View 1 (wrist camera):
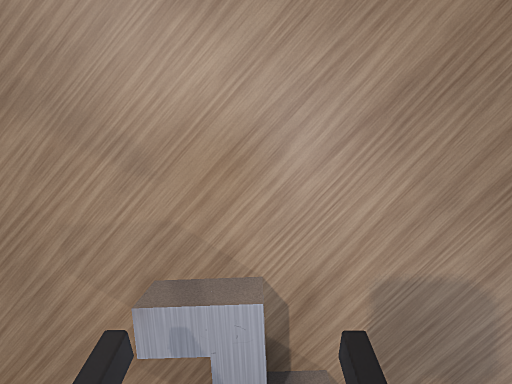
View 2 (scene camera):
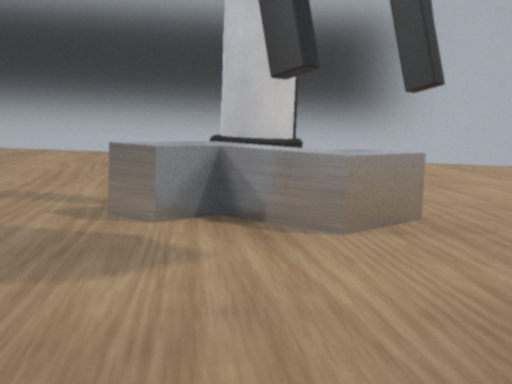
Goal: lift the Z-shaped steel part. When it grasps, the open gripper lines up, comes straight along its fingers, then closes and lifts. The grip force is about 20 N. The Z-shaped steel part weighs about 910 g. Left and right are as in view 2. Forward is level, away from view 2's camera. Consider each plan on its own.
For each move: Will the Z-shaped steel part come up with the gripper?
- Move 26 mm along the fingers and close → No
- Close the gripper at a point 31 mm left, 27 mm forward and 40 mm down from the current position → Yes
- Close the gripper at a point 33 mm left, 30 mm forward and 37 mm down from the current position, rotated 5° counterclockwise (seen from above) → Yes
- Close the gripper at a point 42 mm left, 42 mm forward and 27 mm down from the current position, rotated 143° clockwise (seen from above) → No
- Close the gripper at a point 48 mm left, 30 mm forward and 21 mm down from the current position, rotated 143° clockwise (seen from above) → No
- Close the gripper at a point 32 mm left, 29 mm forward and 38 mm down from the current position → Yes
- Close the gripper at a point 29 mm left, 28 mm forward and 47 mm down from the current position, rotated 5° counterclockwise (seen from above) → Yes
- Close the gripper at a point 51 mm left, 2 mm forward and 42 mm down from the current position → No
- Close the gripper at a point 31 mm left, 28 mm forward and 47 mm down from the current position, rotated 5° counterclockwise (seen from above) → Yes
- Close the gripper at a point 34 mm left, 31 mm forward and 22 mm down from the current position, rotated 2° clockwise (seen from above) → No
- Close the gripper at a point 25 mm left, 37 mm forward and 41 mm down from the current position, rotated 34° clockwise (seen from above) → No
